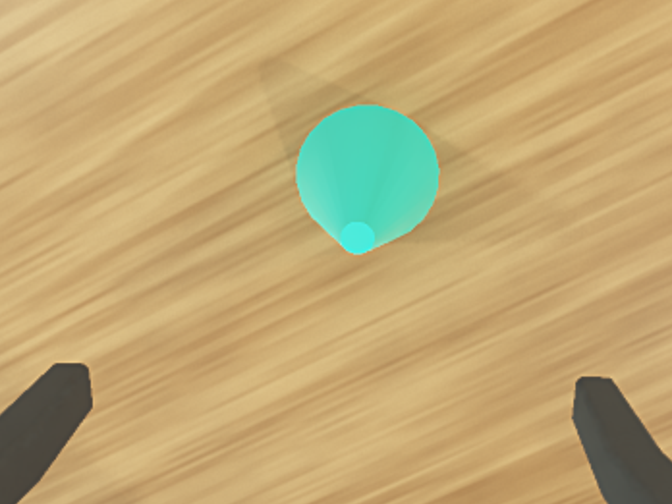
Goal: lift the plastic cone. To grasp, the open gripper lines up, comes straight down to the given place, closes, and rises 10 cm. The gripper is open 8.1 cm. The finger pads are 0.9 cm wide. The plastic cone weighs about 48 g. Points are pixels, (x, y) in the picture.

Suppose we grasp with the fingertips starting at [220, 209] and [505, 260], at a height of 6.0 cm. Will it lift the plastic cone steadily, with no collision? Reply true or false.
true
